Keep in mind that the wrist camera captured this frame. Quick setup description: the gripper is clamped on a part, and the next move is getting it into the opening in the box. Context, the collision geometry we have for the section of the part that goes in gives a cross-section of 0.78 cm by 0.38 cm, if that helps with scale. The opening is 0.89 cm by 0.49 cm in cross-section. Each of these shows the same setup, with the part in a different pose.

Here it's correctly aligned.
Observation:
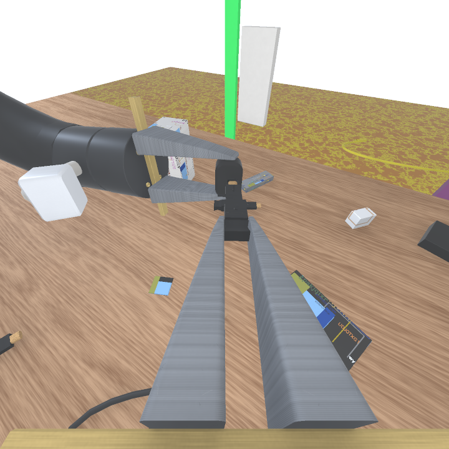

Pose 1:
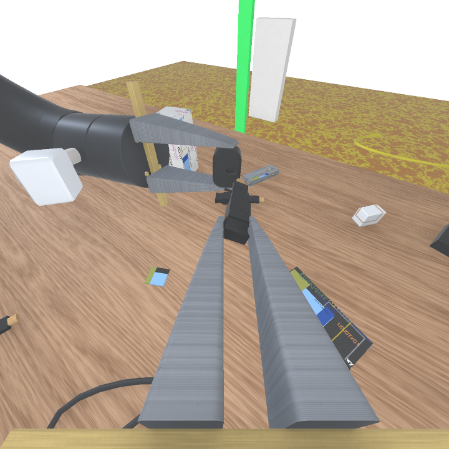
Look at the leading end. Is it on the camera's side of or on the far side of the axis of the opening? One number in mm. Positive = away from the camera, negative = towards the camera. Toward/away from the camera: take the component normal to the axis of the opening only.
7.9
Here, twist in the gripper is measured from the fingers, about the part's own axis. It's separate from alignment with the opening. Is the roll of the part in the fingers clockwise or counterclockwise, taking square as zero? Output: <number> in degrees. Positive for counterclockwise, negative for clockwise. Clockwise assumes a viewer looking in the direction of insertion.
-17
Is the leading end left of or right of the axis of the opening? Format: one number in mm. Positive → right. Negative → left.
8.7
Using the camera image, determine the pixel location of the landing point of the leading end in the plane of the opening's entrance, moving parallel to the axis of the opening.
(240, 179)
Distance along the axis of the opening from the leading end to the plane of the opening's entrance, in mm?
2.3 mm

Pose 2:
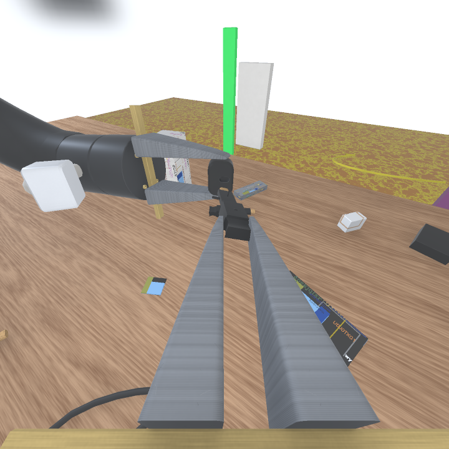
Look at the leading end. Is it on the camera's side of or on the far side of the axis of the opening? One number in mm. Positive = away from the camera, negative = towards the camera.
4.5
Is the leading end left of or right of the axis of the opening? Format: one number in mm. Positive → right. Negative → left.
-0.5
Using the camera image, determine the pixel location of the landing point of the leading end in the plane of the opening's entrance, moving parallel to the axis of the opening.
(223, 184)
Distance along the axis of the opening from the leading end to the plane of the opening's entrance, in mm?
Hard to tell at this size: roughly 0 to 18 mm. A closer look would help.

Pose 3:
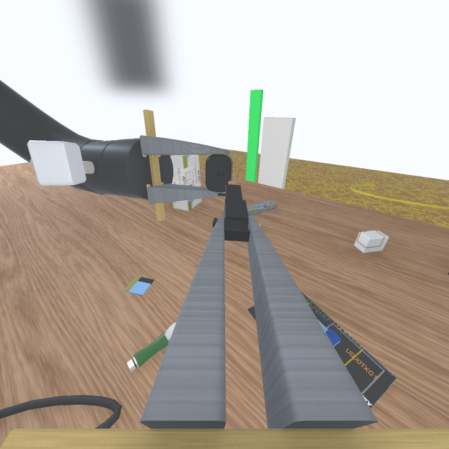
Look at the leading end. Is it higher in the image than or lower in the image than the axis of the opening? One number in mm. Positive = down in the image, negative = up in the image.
6.5
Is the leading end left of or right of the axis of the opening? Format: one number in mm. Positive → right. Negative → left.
11.0
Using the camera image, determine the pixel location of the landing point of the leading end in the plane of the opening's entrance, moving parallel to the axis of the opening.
(233, 181)
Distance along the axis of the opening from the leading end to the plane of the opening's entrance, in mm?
Hard to tell from nearly end-on: roughly 0 to 15 mm. A side view would help.

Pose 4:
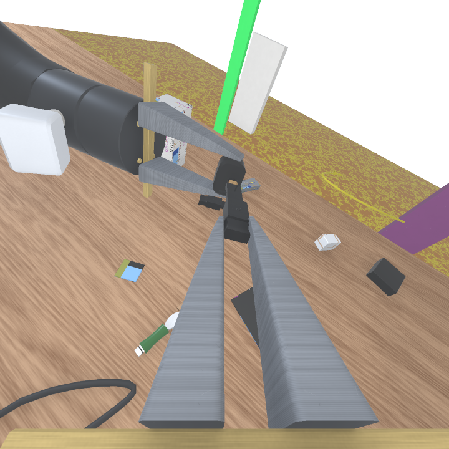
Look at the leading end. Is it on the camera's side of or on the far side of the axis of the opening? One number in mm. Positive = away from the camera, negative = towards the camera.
-0.3
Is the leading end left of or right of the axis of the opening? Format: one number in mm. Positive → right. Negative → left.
0.3
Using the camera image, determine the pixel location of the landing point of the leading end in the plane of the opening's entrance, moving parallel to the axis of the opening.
(232, 181)
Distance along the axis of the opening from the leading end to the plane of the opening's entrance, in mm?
2.7 mm

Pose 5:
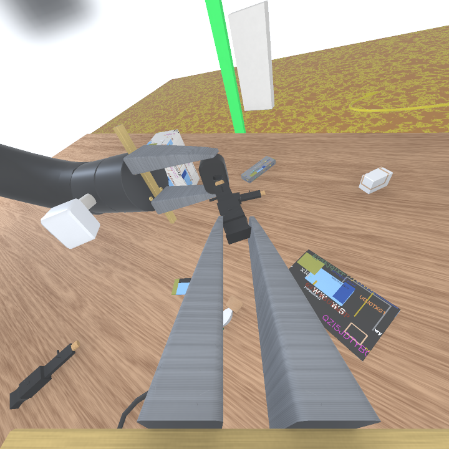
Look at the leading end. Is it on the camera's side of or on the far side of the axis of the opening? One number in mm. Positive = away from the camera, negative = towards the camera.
-1.5
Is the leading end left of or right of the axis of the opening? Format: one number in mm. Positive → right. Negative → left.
1.7
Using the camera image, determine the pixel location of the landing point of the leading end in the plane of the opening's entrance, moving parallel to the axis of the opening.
(219, 176)
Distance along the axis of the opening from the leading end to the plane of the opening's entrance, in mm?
12.3 mm

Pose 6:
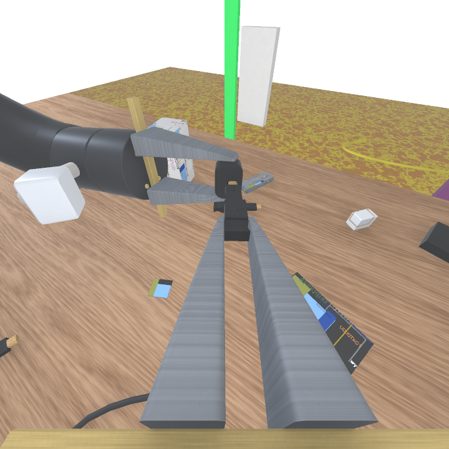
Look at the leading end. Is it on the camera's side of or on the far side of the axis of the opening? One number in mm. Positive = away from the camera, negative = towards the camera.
-0.1
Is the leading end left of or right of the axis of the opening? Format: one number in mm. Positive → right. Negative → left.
0.2
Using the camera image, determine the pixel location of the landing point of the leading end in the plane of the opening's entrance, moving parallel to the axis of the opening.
(232, 183)
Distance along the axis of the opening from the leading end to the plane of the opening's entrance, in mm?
0.2 mm

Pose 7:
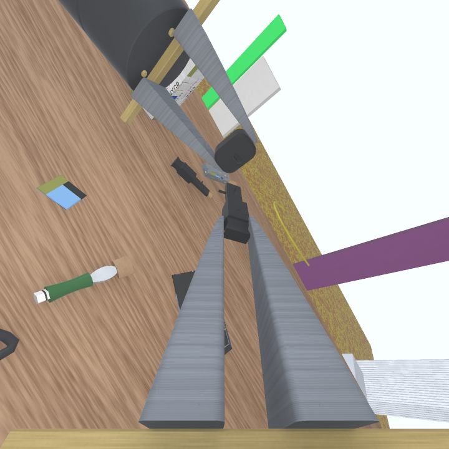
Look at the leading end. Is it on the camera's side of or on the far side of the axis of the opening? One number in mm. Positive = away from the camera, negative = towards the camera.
17.9
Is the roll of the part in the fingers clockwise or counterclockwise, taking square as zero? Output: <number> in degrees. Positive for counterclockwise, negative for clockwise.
-19
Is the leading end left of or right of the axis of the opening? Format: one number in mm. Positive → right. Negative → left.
-7.2
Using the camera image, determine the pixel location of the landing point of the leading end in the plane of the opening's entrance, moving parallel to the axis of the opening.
(232, 179)
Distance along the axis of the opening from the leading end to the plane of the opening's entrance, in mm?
7.1 mm
